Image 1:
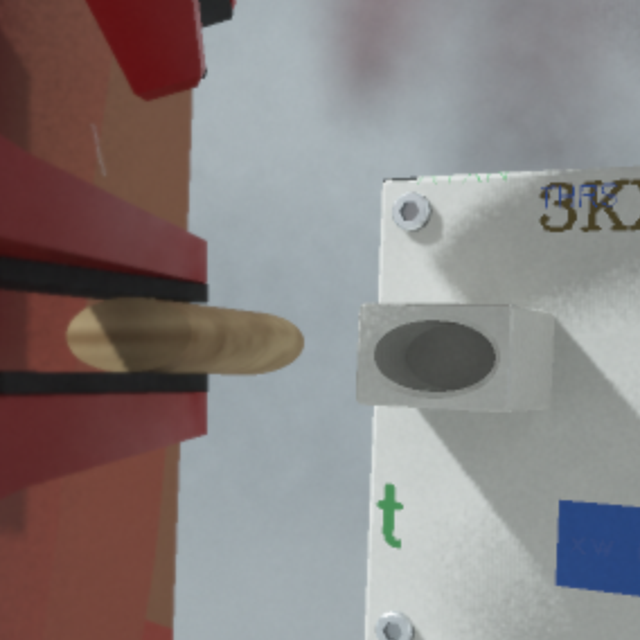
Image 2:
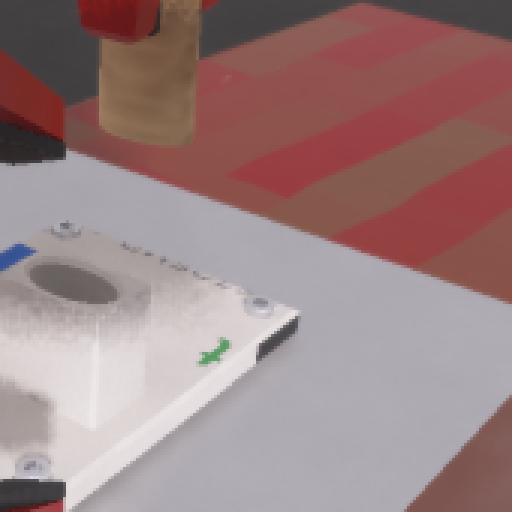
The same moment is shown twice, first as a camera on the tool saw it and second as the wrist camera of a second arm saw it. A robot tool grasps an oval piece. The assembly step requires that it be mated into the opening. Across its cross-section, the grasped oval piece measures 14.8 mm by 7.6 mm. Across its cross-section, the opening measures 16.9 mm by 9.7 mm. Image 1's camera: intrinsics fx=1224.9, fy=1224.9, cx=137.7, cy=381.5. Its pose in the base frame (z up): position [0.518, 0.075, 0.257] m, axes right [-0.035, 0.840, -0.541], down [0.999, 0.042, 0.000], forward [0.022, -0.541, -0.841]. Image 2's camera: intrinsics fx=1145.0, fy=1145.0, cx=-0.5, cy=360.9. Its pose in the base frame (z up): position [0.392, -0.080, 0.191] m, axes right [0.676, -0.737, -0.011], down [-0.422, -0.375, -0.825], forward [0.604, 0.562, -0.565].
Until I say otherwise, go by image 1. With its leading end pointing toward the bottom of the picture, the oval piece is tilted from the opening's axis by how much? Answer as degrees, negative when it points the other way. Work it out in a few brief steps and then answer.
Leading end at (247, 343)
20 mm back along its center line: (164, 337)
If it were straight, that would be at (159, 338)
The difference has a component of 1.3 px toward the top of the picture
At about 9.46 px/mm, that's 1.3 / 9.46 = 0.1 mm
Its tail end leans asin(0.1 / 20) = 0° that way
Answer: 0

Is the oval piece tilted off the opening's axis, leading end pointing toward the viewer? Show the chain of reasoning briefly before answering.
If it were straight, the oval piece would be seen about 28° from end-on
It's seen about 26° from end-on
Its tail end leans 28 - 26 = 2° toward the viewer, so its leading end points away from the viewer
Answer: No

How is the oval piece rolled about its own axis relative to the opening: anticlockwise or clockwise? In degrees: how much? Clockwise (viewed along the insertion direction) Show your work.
Across its leading end, its midline runs from (247, 374) to (247, 312)
Matched to the opening, that would run from (245, 374) to (248, 312)
So it's rolled about 2° anticlockwise
Answer: Anticlockwise, 2°

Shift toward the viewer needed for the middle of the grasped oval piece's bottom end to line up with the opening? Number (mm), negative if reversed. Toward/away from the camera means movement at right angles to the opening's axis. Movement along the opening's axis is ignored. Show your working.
Image 1: leading end at (247, 343), opening at (430, 356)
Image 2: leading end at (145, 131), opening at (73, 279)
Let g be the gap along the axis, d the offset away from image 1's camera, and s the offset downward in image 1
s ≈ -0.3 mm
In image 1 it looks 21.5 mm out along the axis: 0.33 g + 0.94 d = 21.5
In image 2 it looks 20.8 mm out along the axis: 0.86 g - 0.32 d + 0.39 s = 20.8
Solving: g = 29.0 mm, d = 12.7 mm
Answer: +12.7
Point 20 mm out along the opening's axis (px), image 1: (374, 352)
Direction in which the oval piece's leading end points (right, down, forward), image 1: [0.51, 0.01, 0.86]
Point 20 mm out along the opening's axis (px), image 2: (76, 164)
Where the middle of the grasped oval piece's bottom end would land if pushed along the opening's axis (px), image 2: (134, 308)
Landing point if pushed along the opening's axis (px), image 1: (343, 349)
